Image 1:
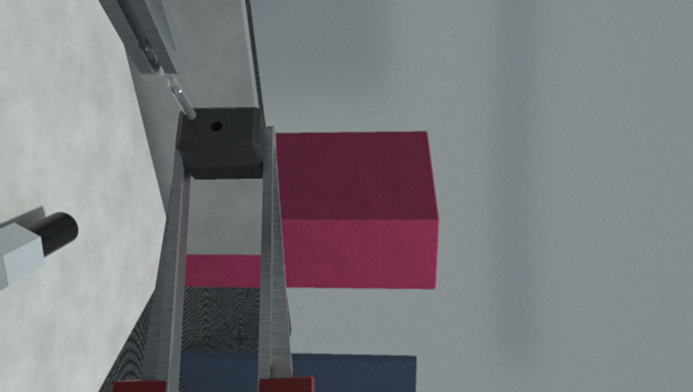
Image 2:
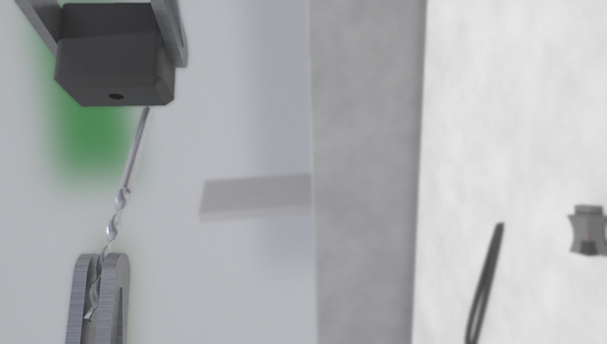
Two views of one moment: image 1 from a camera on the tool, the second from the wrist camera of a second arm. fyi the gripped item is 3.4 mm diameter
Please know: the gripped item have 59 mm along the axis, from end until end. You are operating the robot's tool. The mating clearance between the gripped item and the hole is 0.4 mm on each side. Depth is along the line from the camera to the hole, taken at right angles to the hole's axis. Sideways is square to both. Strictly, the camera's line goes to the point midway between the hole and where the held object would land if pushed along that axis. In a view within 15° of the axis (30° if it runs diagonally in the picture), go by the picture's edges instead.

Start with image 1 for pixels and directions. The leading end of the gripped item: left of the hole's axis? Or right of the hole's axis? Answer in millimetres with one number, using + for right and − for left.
-6.4
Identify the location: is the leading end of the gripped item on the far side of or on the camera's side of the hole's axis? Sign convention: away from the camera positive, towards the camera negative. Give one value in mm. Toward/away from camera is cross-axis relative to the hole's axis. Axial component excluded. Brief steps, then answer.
Image 1: leading end at (191, 115), hole at (216, 126)
Image 2: leading end at (148, 109), hole at (116, 96)
Let g be the gap along the axis, d the offset away from image 1's camera, and s the offset to the right in image 1
s ≈ -6.4 mm
In image 1 it looks 6.4 mm out along the axis: 0.57 g + 0.82 d + 0.02 s = 6.4
In image 2 it looks 2.6 mm out along the axis: 0.92 g + 0.28 d + 0.27 s = 2.6
Solving: g = 2.9 mm, d = 5.9 mm
Answer: +5.9
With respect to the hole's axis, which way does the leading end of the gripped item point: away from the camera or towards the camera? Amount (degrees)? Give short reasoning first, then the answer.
Leading end at (191, 115)
50 mm back along its center line: (157, 56)
If it were straight, that would be at (143, 9)
The difference has a component of 42.7 px towards the camera
At about 2.94 px/mm, that's 42.7 / 2.94 = 14.5 mm
Its rear end leans asin(14.5 / 50) = 17° that way, so its leading end points away from the camera
Answer: 17° away
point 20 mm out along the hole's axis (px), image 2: (110, 165)
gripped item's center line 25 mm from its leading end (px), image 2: (126, 186)
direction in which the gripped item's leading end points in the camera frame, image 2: [0.06, -0.85, 0.52]
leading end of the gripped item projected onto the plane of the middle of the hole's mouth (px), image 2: (149, 100)
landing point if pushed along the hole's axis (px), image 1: (193, 119)
